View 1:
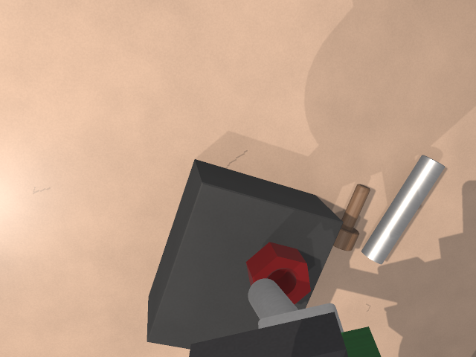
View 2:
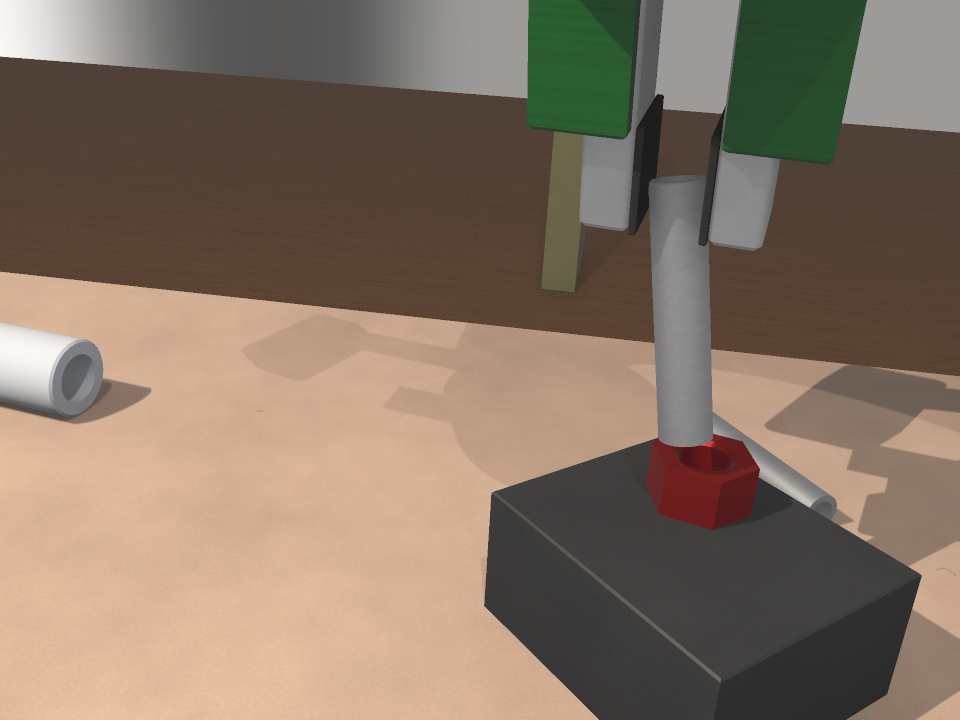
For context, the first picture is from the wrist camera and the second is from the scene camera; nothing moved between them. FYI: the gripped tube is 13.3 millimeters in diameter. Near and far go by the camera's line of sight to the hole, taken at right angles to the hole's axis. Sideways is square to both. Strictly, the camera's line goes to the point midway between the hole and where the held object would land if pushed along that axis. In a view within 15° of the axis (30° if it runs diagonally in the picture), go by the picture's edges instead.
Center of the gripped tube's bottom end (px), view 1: [263, 294]
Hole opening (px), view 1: [282, 284]
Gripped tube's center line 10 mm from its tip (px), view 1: [270, 303]
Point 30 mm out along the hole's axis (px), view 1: [304, 328]
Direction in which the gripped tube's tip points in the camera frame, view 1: [-0.21, -0.11, 0.97]
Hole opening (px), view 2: [705, 454]
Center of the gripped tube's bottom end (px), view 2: [685, 436]
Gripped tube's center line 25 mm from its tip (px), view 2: [682, 340]
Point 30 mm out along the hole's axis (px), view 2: [722, 348]
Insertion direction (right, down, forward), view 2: [-0.05, 0.91, 0.42]
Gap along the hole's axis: 8.9 mm
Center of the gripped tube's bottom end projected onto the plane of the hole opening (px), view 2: [680, 467]
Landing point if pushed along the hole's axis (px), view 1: [259, 282]
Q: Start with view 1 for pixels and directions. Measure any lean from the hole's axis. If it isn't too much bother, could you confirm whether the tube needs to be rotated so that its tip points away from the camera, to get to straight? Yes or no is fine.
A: No
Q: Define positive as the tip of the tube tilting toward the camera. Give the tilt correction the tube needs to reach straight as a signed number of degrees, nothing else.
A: 10
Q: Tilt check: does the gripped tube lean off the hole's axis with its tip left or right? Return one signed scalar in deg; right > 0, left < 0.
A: -6
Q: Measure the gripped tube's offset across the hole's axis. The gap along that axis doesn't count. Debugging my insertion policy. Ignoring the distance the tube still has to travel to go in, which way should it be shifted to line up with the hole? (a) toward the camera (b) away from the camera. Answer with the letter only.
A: b
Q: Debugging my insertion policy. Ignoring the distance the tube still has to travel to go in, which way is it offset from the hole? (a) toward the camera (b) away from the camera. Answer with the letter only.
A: a
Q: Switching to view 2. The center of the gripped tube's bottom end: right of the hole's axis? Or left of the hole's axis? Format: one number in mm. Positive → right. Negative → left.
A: -5.5
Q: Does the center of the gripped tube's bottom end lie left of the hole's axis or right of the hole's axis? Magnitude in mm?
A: 5.5 mm left
